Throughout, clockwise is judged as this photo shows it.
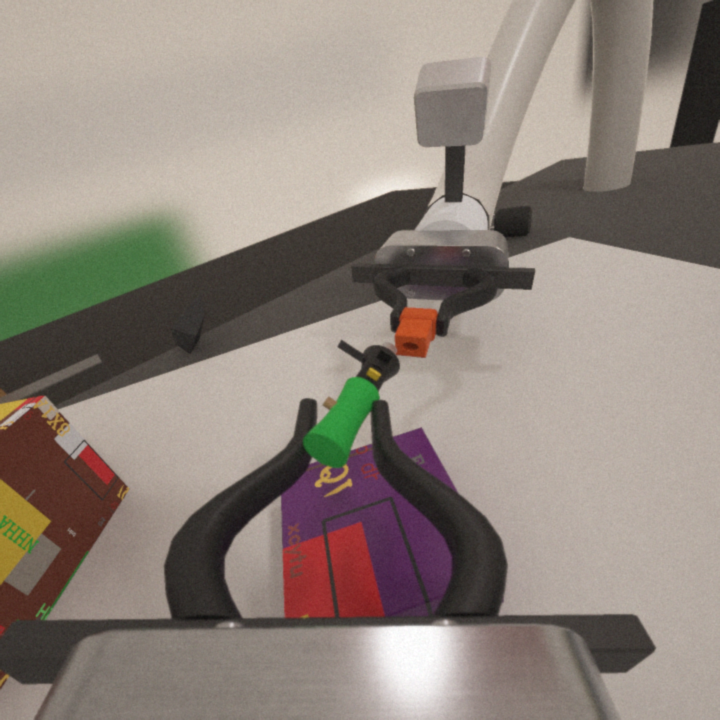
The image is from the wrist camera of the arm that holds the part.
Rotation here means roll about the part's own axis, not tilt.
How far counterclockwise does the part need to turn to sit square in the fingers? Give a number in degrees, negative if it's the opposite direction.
25.4
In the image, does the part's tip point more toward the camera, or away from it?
Away
